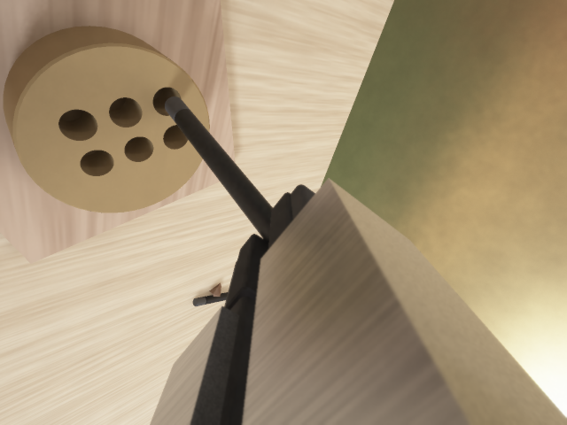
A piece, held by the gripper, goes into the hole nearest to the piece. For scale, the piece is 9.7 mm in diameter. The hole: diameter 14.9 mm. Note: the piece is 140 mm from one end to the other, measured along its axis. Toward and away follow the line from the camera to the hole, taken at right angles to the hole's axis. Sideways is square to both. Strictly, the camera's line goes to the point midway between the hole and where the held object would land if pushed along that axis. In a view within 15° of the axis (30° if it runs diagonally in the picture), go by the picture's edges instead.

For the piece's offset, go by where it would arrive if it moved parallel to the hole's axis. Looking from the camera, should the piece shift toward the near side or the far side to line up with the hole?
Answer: Near side
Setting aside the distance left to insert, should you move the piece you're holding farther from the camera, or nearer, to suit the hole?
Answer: Nearer
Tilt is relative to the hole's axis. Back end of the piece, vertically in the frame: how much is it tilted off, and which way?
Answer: 5.9°, down
